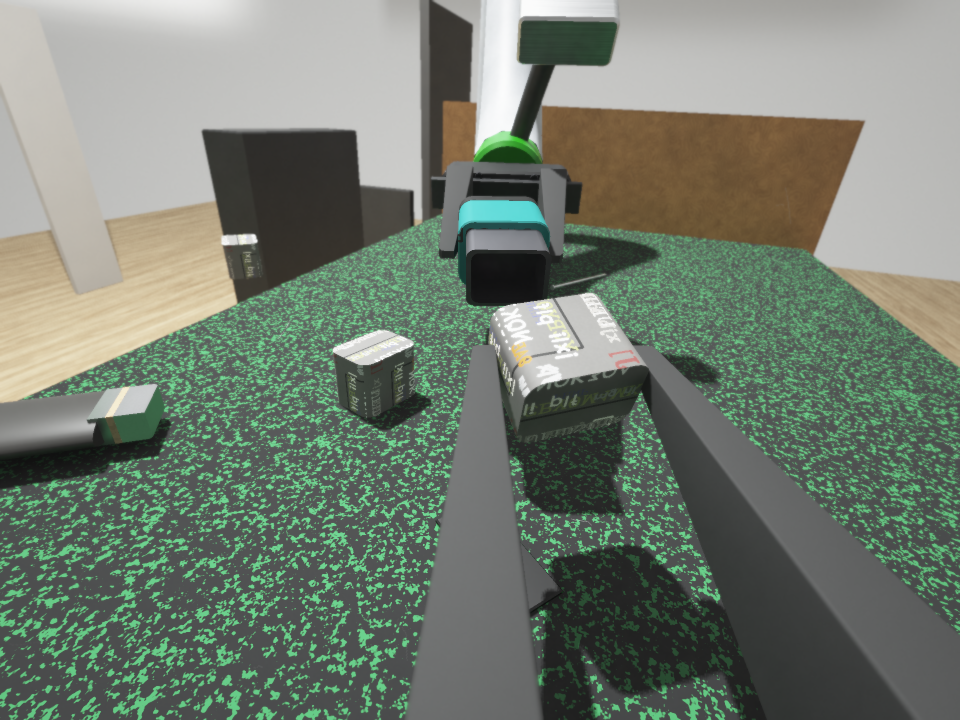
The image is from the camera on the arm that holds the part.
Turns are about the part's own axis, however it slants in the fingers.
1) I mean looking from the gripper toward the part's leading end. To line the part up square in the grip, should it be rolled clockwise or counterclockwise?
counterclockwise
